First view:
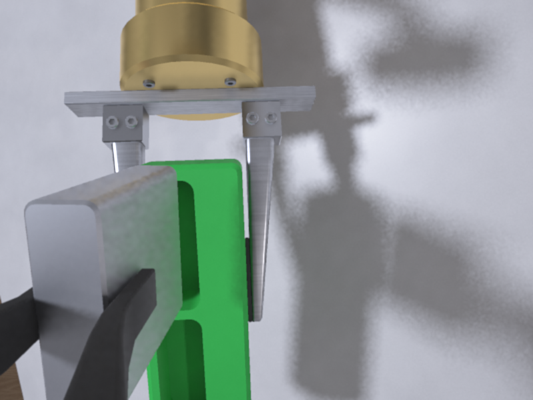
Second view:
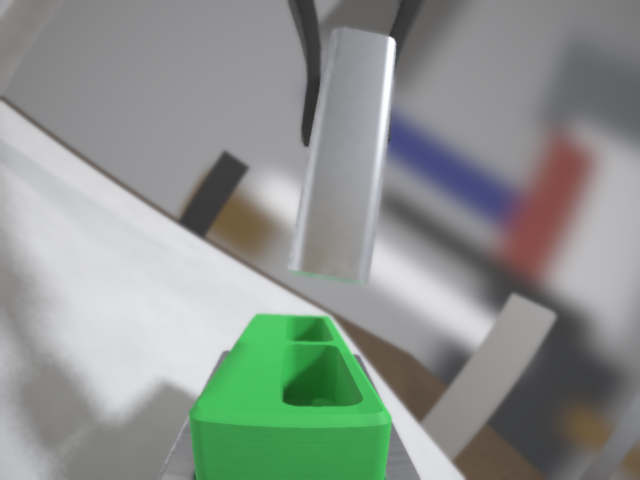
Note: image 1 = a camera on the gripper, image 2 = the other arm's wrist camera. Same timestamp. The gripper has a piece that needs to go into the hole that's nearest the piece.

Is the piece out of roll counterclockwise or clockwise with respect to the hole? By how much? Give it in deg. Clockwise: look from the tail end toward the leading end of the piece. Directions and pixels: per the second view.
Clockwise, 1.7°

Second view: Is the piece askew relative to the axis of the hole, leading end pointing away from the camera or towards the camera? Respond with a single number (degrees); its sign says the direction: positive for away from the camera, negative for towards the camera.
-2.3

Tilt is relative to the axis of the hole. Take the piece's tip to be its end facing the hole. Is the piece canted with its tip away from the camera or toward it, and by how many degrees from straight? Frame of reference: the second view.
Tip toward the camera, 2.3°

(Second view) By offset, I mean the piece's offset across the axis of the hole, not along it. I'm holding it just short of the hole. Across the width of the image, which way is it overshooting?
To the right.

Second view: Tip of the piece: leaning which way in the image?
Left

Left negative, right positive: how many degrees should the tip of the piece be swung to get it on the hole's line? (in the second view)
7.0°

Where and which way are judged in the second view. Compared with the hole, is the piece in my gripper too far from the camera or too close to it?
It's too close to the camera.

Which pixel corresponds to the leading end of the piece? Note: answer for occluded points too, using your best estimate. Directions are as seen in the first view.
(157, 240)

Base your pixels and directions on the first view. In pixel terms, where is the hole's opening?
(172, 247)

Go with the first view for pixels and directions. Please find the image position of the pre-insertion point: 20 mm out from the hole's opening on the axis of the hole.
(163, 264)

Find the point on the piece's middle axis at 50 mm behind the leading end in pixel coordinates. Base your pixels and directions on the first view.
(75, 317)

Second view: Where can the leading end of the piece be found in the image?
(321, 276)

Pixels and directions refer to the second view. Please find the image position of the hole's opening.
(315, 367)

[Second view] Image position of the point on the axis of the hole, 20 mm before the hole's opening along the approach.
(317, 296)

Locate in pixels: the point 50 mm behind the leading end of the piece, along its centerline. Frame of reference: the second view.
(350, 88)

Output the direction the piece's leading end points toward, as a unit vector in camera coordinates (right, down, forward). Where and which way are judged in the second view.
[-0.16, 0.98, -0.09]

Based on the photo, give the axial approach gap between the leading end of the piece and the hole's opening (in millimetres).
26 mm

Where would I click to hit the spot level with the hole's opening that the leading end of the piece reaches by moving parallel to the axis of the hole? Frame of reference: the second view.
(317, 380)

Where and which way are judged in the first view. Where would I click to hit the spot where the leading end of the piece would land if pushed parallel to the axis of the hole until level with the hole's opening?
(171, 221)
